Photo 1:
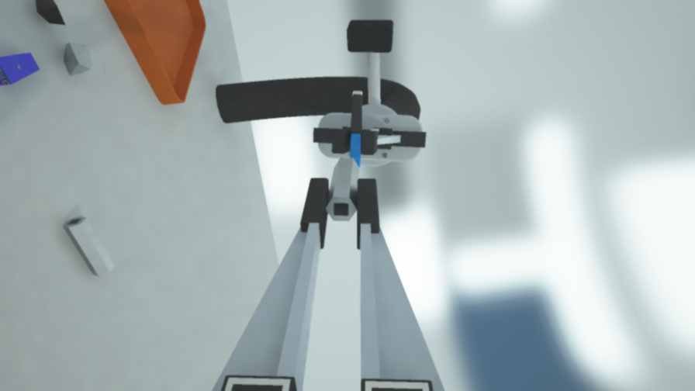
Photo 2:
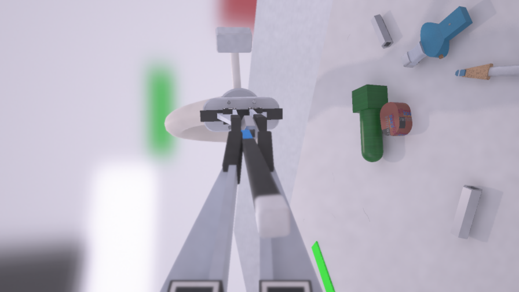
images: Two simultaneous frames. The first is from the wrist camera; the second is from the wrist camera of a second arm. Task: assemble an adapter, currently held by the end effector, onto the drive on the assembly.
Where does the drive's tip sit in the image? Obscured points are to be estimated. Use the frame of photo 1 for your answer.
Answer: (355, 163)
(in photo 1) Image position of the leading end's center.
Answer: (346, 167)
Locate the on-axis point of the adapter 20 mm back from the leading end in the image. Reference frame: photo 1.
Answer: (344, 183)
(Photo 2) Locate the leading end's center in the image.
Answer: (250, 133)
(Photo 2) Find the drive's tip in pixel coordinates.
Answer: (245, 133)
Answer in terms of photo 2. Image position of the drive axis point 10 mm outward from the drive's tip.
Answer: (244, 131)
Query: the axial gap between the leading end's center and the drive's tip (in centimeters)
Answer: 0.4 cm
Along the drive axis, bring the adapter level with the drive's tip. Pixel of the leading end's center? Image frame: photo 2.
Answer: (251, 134)
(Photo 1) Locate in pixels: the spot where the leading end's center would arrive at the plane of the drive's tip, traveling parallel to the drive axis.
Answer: (347, 164)
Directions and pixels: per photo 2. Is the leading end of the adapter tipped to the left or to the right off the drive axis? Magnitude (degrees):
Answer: Left, 1°
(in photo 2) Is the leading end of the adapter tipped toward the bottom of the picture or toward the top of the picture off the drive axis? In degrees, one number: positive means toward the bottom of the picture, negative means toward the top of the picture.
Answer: 4
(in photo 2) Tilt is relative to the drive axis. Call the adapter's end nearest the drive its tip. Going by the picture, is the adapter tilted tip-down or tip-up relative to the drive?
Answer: tip-down
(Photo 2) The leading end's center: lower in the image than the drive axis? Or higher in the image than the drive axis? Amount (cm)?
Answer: Lower, 0.1 cm
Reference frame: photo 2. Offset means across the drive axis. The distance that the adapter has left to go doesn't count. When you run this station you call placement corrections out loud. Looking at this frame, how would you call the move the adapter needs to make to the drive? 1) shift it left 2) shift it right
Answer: 1
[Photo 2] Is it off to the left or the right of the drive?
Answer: right
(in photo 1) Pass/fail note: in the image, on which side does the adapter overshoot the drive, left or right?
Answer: Left
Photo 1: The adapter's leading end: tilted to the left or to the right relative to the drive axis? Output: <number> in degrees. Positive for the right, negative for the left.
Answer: 1
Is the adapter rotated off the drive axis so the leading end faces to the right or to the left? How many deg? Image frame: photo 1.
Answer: Right, 1°
